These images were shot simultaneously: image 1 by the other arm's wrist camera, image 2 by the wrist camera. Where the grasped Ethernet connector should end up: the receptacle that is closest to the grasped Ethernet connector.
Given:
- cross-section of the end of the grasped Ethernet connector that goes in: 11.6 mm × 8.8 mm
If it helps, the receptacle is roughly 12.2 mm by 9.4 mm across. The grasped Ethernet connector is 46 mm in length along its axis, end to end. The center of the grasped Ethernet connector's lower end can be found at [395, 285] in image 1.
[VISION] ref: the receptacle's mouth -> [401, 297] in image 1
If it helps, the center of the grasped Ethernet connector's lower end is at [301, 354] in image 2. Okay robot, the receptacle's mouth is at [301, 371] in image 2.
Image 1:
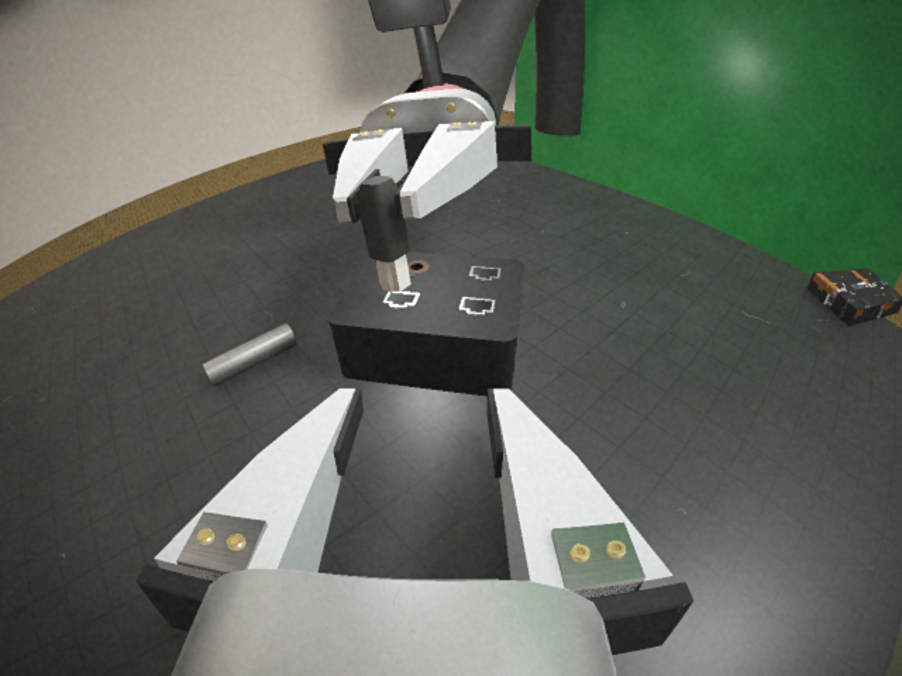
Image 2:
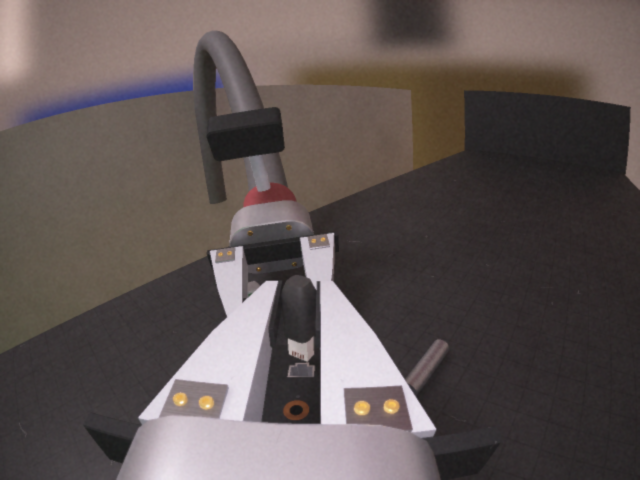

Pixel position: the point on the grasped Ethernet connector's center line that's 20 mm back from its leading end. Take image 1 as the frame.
[387, 242]
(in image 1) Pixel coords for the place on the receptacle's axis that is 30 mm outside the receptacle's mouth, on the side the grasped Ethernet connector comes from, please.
[395, 236]
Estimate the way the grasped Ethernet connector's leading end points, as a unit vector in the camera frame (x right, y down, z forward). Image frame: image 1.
[0.10, 0.79, 0.61]
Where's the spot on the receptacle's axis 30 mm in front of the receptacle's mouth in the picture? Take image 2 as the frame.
[294, 328]
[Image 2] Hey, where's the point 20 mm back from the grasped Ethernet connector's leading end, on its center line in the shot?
[300, 325]
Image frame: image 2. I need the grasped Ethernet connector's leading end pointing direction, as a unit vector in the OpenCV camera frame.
[0.00, 0.92, 0.40]
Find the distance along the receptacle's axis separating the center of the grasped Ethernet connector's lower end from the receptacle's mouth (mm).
9.1
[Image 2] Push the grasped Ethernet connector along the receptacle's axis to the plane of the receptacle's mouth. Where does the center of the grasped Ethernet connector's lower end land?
[303, 366]
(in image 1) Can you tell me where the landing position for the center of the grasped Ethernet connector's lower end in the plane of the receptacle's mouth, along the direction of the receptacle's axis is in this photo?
[397, 302]
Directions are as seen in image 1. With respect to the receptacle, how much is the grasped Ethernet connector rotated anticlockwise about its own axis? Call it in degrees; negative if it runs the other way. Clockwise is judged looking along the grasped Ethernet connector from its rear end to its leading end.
-26
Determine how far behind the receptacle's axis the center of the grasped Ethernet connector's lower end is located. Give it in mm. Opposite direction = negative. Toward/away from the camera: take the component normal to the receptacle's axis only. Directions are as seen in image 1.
-3.5
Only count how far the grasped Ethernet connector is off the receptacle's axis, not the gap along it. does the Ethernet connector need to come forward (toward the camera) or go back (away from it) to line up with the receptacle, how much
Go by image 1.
back, 3.5 mm
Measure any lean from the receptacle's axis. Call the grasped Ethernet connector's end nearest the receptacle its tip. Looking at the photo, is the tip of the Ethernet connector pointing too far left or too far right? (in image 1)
It's pointing too far right.
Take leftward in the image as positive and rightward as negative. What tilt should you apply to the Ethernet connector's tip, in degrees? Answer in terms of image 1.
4°
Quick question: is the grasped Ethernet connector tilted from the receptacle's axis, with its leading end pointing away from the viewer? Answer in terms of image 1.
No
